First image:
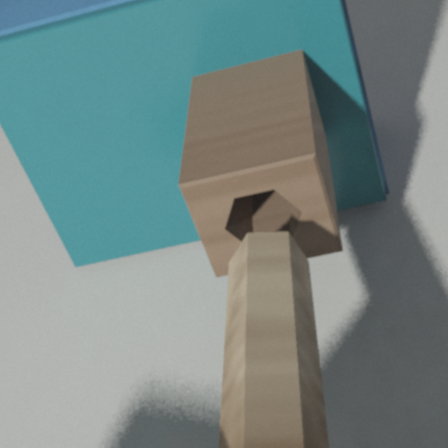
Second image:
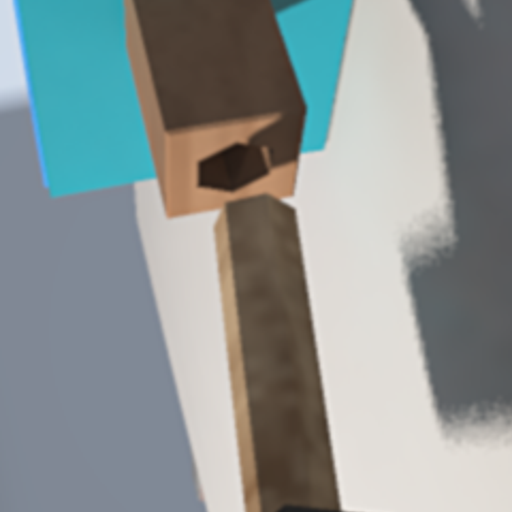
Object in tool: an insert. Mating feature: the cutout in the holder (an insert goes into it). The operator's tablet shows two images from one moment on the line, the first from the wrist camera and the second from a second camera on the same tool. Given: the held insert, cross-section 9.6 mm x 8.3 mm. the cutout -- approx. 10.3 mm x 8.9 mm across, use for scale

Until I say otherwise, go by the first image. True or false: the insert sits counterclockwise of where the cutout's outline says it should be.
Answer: False.

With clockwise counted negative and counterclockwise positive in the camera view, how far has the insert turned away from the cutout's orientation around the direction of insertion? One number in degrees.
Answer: -14°

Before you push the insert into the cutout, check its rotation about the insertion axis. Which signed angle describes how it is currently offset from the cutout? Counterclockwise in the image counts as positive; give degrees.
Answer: -14°

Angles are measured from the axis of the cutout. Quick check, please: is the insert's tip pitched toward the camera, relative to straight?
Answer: No
